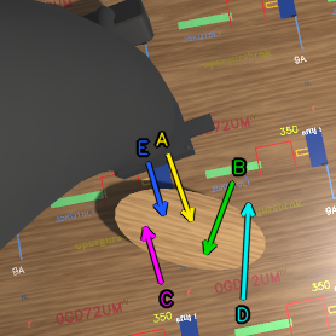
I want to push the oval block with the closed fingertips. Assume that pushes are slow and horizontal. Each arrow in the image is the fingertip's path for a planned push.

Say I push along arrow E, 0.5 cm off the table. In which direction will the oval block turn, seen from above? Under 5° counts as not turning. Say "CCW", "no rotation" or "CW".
CCW
